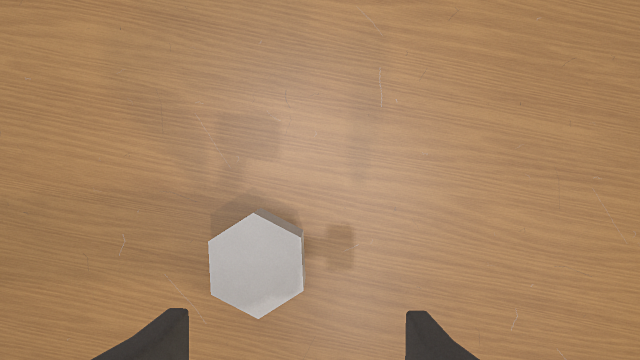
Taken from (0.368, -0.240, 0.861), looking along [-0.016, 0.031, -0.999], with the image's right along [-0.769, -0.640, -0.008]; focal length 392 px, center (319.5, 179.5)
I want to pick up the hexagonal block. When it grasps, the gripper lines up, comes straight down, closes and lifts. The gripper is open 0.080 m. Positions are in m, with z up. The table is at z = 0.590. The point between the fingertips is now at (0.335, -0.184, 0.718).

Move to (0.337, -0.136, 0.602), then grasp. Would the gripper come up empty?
Yes.

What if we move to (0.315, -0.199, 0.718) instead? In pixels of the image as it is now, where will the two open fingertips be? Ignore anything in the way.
(254, 342) and (472, 345)
